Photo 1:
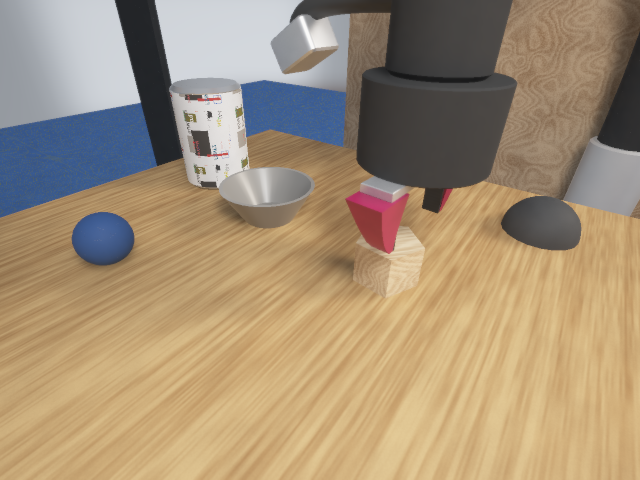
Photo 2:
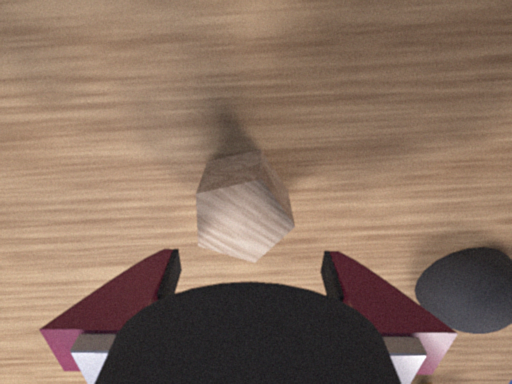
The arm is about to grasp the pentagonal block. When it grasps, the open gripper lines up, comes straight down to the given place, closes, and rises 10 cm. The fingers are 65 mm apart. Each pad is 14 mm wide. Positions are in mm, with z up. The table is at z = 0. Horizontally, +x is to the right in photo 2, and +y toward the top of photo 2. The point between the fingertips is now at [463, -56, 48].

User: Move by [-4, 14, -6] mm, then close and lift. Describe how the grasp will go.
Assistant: The fingers miss it, and close on air.
